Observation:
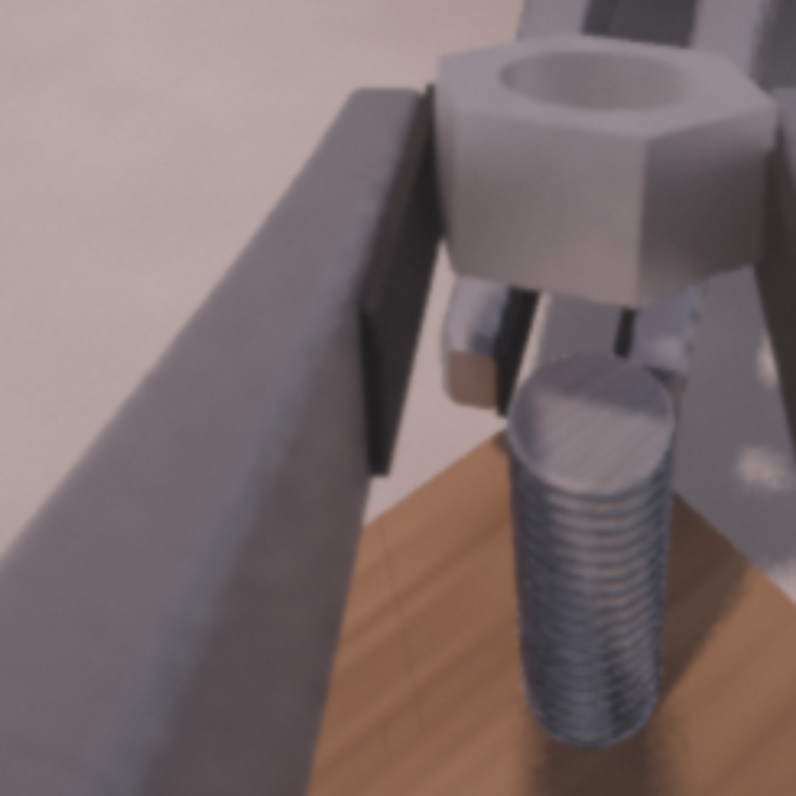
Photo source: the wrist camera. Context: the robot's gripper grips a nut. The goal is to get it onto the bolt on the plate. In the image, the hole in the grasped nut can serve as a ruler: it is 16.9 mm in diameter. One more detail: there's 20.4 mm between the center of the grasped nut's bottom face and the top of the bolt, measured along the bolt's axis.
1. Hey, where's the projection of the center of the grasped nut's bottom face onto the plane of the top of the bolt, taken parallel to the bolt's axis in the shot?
(591,388)
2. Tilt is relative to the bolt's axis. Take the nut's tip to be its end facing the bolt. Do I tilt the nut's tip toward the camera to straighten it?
No.
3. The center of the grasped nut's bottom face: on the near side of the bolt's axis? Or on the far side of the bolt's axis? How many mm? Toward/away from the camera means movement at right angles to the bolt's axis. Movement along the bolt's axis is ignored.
3 mm to the far side
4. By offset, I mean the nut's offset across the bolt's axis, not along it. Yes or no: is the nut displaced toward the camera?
No
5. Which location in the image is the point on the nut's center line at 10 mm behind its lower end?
(598,120)
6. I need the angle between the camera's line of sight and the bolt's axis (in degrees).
38
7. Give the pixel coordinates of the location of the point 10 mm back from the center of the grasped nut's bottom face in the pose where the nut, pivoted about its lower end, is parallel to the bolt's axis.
(592,142)
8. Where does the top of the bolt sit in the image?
(590,414)
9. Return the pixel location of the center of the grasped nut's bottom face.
(592,232)
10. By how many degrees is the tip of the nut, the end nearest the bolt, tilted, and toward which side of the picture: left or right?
3° to the left
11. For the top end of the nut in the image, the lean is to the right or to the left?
right
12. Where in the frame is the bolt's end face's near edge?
(590,482)
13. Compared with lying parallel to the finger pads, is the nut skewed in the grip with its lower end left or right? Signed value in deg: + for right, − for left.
-3
